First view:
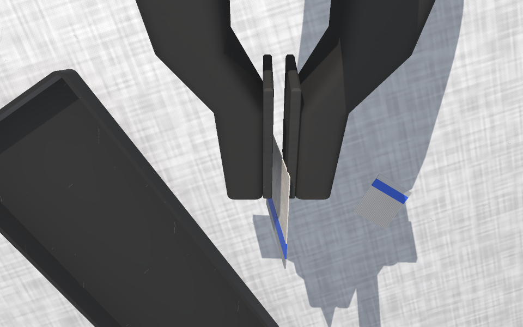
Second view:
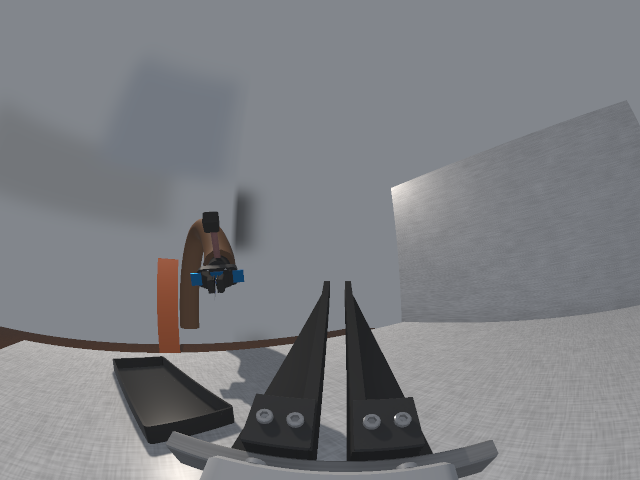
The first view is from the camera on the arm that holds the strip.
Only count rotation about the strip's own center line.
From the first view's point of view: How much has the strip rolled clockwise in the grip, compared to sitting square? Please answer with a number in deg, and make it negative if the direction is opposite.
-10
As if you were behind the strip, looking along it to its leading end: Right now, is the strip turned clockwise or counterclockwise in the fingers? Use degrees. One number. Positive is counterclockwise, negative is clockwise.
10
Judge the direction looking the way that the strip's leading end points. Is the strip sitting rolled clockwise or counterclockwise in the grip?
counterclockwise
